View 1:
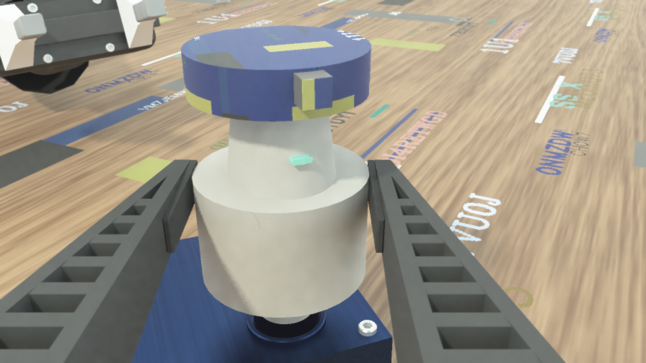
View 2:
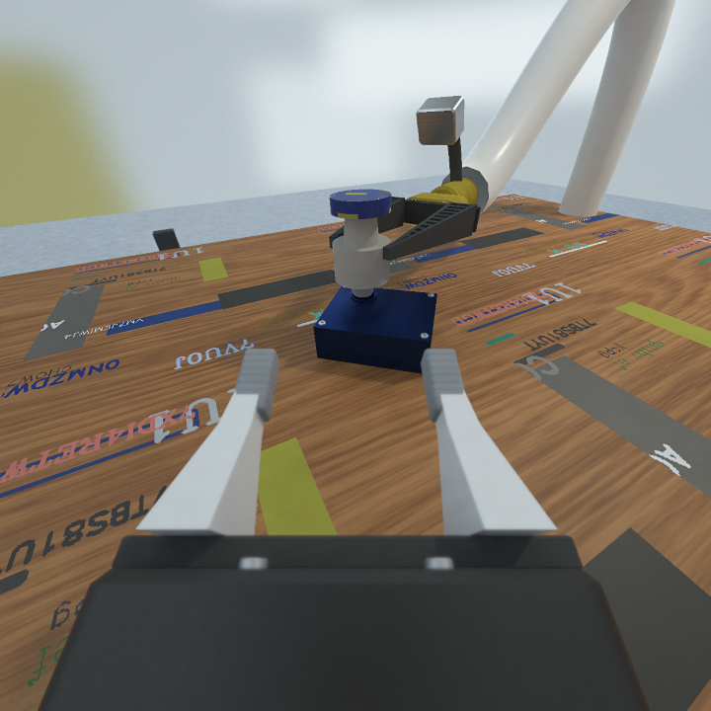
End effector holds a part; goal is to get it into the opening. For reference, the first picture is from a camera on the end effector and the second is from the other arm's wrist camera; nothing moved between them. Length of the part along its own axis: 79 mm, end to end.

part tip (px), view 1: (286, 305)
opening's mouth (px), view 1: (286, 314)
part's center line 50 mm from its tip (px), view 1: (280, 153)
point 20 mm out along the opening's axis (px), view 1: (283, 258)
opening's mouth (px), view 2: (363, 294)
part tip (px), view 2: (362, 293)
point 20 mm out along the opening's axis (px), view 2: (363, 273)
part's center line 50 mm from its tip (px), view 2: (361, 235)
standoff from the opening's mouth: 1.9 mm
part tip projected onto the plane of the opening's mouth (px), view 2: (362, 295)
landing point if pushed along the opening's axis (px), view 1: (286, 311)

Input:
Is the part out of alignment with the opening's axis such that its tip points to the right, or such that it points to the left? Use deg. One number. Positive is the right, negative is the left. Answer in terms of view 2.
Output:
1

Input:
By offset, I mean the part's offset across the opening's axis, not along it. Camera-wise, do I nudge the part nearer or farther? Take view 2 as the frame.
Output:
farther
